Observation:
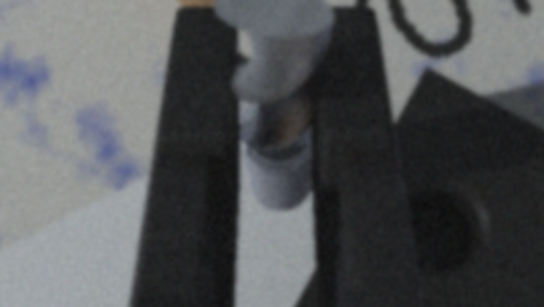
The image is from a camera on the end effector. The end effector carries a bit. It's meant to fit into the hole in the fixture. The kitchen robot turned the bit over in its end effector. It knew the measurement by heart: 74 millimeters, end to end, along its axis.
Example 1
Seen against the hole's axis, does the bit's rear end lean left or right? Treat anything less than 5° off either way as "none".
none
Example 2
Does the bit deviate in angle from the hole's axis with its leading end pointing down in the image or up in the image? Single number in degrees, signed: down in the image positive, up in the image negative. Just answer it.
0
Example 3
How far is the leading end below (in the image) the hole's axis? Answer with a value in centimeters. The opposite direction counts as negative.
-0.6
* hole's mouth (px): (442, 228)
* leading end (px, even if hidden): (281, 180)
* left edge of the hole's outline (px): (401, 228)
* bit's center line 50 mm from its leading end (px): (277, 91)
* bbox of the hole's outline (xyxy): [401, 187, 482, 269]
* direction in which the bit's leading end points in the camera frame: [0.01, 0.24, 0.97]
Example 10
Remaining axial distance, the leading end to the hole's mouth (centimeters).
Unclear from nearly end-on: probably 0 to 0.5 cm. A side view would help.
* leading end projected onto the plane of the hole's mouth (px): (281, 182)
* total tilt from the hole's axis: 0°
